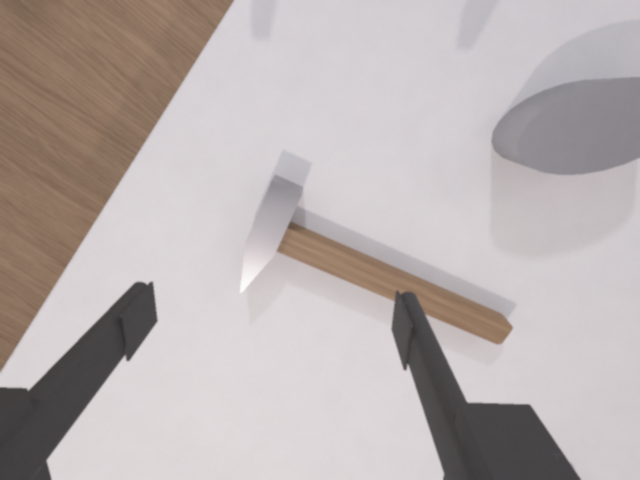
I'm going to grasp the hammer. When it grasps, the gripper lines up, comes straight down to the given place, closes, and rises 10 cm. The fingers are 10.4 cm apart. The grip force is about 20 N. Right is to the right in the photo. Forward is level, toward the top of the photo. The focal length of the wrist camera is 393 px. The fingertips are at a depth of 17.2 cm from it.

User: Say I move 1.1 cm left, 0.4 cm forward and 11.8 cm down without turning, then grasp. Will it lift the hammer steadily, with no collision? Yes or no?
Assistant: No
